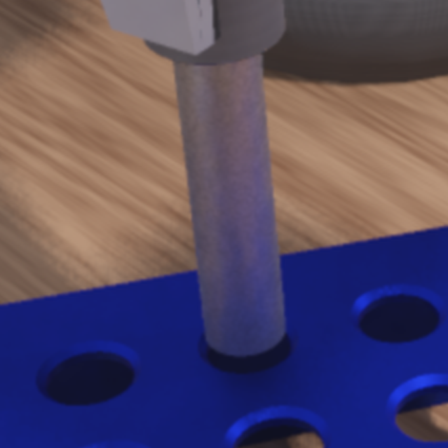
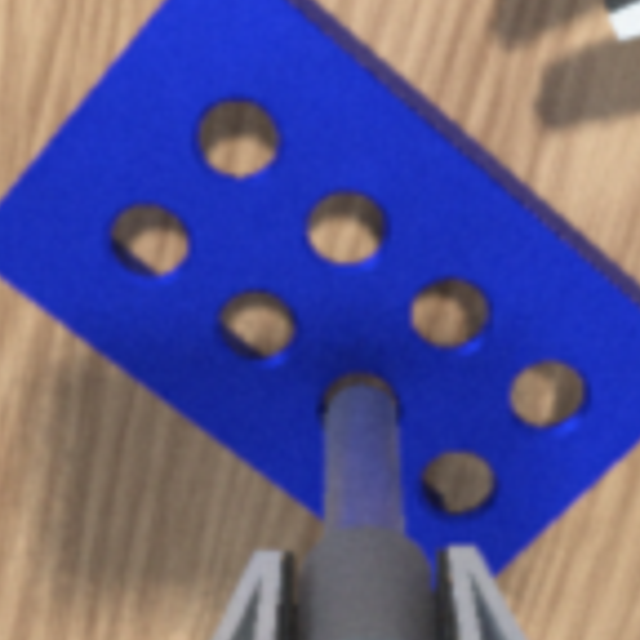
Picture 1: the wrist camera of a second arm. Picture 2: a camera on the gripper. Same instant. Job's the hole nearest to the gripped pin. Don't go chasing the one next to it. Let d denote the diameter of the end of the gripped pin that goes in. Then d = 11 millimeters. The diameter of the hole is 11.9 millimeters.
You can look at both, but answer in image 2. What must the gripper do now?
It's lined up and straight, so push it straight in.
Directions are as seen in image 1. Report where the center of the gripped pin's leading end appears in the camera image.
[245, 330]
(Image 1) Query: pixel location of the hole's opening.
[248, 341]
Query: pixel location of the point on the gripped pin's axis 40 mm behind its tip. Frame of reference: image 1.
[219, 83]
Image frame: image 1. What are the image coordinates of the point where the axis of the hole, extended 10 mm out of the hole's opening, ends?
[242, 284]
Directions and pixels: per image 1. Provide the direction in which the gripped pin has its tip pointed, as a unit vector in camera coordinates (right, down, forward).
[-0.04, 0.84, 0.54]
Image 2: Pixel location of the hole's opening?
[359, 410]
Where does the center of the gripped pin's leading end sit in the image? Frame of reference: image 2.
[361, 416]
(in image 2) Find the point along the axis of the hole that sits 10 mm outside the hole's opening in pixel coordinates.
[359, 439]
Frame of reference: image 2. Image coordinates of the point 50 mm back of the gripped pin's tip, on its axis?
[366, 593]
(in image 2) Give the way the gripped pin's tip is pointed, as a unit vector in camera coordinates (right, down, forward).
[0.00, -0.38, 0.93]
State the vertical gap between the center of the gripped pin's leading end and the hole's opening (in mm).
2.3 mm
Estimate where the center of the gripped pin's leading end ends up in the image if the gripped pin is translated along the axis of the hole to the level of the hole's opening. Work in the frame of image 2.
[361, 409]
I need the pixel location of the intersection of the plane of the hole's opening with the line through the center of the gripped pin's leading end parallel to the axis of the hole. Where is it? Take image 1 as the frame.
[246, 343]
